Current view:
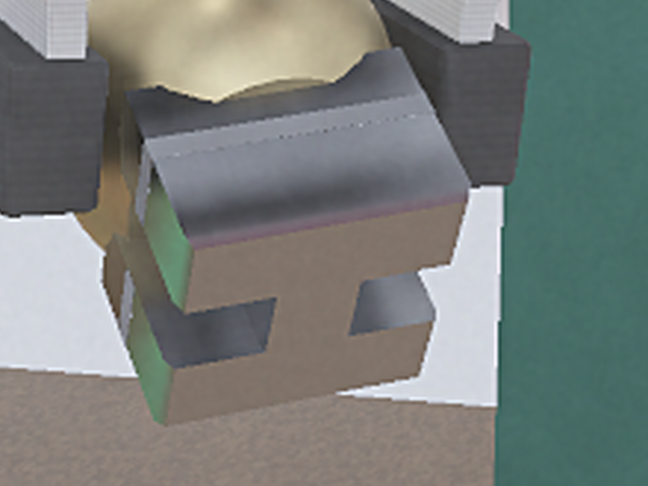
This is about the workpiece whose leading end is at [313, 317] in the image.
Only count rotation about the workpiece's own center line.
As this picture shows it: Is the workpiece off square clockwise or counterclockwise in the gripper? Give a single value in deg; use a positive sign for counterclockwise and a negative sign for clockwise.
+9
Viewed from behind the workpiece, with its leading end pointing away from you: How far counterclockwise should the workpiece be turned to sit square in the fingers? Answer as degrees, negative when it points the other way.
+9
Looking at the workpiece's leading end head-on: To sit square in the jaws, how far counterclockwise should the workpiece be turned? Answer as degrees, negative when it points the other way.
-9
